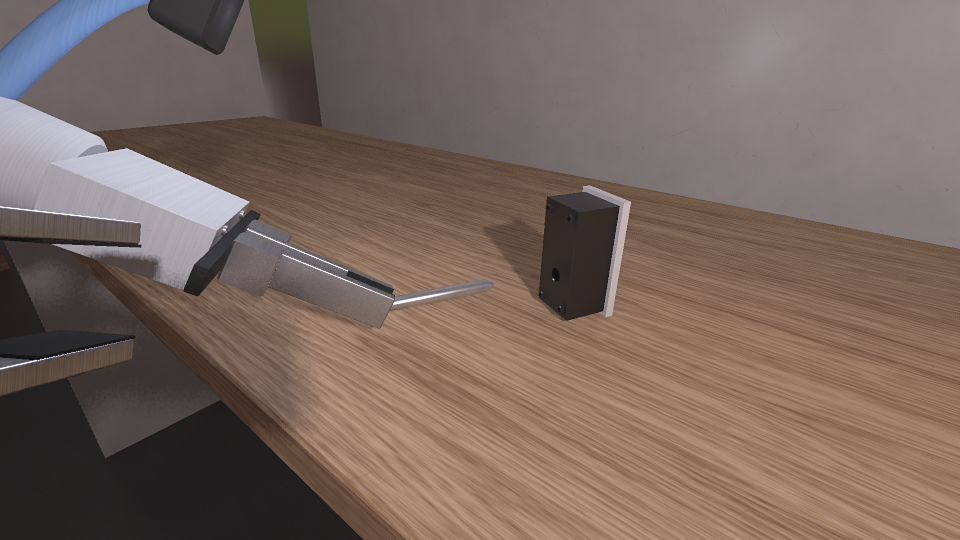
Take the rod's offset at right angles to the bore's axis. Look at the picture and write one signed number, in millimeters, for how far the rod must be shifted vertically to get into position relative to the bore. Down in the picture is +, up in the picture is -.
+2.3 mm

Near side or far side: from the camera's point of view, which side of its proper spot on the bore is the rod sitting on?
Far side

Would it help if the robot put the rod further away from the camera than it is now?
No

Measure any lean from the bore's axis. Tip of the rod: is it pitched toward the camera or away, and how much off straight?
Toward, 12.5°
